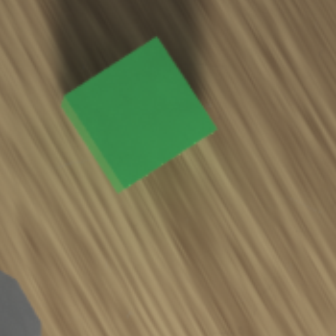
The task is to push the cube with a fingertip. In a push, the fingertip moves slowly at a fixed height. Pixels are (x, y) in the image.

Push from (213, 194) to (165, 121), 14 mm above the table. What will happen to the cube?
It slides, and turns counterclockwise by about 25° (seen from above).
